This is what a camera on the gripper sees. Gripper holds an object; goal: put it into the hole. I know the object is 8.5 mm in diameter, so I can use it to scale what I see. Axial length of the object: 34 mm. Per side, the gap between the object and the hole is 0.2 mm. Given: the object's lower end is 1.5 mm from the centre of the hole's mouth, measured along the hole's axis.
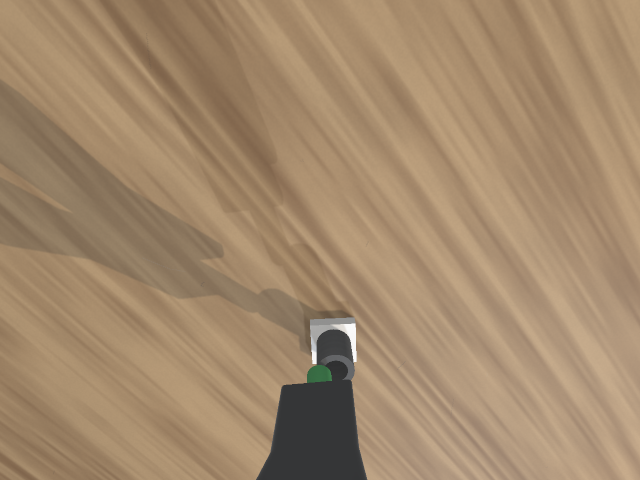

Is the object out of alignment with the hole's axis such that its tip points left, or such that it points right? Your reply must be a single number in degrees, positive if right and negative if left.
-2

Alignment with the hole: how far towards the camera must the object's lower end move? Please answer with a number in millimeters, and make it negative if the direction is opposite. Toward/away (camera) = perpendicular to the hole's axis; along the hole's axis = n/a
0

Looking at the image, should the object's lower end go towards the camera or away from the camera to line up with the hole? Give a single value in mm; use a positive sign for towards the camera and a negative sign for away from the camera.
0
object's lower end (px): (319, 375)
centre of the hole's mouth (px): (335, 371)
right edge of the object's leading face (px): (331, 374)
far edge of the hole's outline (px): (335, 381)
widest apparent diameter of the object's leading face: 24 px
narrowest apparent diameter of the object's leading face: 21 px
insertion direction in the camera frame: [-0.01, -0.32, 0.95]
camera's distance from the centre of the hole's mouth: 14.0 cm
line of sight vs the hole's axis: 38°
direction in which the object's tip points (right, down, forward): [-0.04, -0.28, 0.96]
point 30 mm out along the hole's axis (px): (340, 441)
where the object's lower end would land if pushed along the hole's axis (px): (319, 372)
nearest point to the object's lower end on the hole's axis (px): (335, 373)
